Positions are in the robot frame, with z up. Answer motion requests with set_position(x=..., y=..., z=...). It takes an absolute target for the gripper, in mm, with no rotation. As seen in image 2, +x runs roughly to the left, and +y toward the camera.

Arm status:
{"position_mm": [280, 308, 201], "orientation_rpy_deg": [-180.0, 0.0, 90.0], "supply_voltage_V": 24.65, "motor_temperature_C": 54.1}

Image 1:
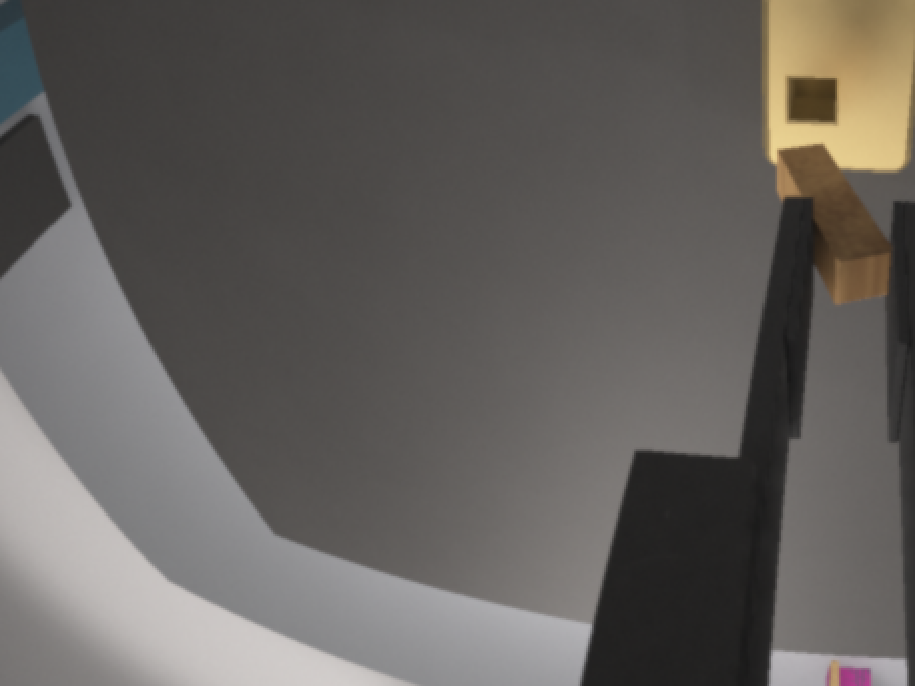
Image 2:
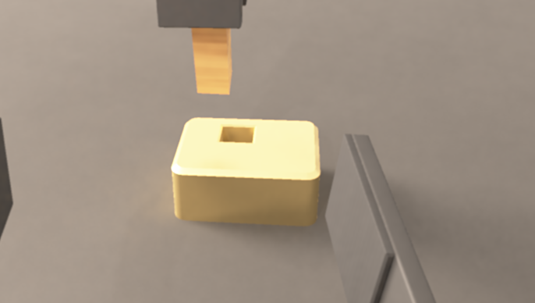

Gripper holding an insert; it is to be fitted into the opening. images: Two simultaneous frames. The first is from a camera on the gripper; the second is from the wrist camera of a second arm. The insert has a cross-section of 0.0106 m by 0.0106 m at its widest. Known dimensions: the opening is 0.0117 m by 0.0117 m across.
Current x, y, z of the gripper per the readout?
[280, 308, 201]

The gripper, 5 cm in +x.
set_position(x=330, y=308, z=201)

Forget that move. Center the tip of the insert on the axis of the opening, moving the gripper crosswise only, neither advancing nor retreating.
set_position(x=272, y=309, z=201)
